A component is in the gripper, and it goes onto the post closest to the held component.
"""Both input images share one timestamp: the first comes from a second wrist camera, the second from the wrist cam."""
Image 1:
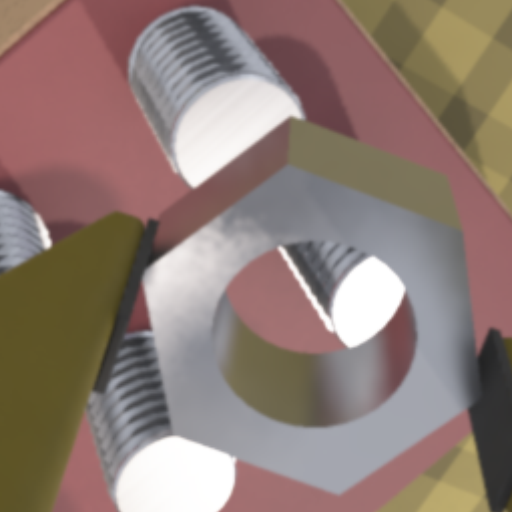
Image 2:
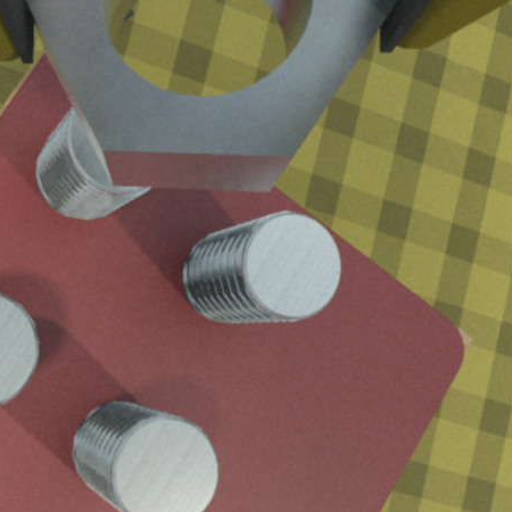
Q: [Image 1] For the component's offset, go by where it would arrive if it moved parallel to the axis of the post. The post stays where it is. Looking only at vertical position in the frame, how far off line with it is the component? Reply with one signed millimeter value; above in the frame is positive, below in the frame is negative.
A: +0.8 mm
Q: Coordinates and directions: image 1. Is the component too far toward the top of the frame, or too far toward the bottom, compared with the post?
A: Too far toward the top
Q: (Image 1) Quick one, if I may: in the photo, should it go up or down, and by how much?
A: Down, 0.8 mm
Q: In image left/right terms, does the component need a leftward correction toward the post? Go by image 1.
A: No
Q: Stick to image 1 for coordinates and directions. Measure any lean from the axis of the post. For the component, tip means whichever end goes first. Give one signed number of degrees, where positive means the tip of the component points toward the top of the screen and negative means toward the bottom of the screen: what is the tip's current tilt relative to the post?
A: -7
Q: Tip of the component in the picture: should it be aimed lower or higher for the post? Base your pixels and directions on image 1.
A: higher
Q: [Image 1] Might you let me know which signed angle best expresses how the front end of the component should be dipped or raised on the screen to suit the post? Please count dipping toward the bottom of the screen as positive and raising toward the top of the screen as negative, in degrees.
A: -7°
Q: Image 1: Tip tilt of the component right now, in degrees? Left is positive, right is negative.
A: -18°
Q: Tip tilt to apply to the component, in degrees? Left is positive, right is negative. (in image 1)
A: +18°
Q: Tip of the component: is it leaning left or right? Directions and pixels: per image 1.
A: Right.
